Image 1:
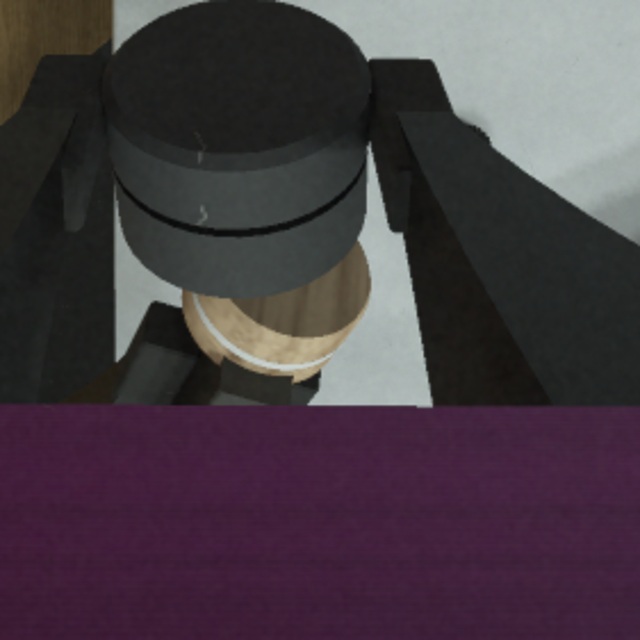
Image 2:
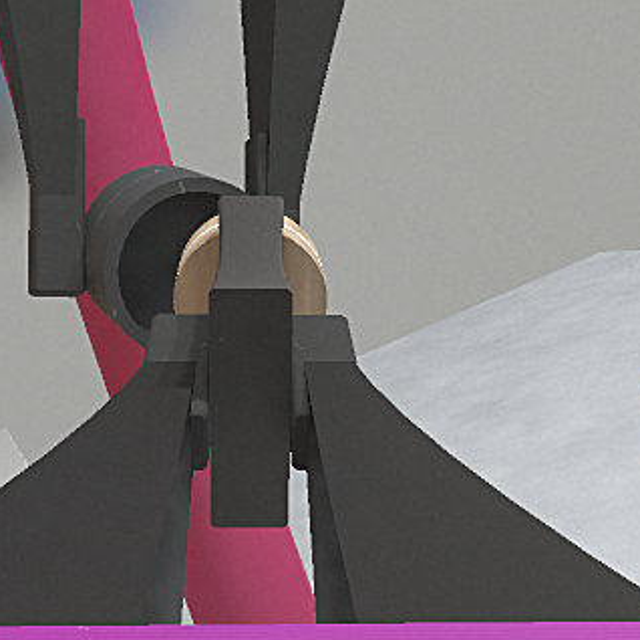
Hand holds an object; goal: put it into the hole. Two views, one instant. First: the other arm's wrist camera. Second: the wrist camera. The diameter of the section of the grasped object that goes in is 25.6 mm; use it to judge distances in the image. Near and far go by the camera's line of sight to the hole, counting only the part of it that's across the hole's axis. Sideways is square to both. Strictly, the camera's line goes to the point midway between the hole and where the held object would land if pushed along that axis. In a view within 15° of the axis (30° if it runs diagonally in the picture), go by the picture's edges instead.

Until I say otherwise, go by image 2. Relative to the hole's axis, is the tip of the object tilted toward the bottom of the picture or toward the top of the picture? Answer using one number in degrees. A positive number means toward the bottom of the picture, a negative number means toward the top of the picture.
-17

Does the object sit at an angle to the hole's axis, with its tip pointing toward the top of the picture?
yes

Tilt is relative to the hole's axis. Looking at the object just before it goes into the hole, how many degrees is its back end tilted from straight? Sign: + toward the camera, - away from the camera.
+14°

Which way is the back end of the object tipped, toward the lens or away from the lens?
Toward the lens

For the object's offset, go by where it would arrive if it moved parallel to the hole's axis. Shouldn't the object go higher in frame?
No

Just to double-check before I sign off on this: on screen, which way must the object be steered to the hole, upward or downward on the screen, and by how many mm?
Downward, 4 mm

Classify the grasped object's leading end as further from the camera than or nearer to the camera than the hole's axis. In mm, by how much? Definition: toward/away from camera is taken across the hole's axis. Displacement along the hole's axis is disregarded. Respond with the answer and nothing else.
5 mm further
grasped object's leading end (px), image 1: (292, 261)
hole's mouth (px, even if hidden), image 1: (242, 203)
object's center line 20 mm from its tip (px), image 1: (249, 327)
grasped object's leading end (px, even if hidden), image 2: (250, 275)
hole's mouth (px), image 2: (195, 270)
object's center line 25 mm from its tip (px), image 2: (250, 328)
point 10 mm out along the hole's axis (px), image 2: (213, 281)
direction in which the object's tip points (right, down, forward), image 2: [-0.04, -0.38, 0.92]
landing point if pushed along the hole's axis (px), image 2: (230, 264)
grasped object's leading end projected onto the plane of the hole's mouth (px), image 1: (291, 209)
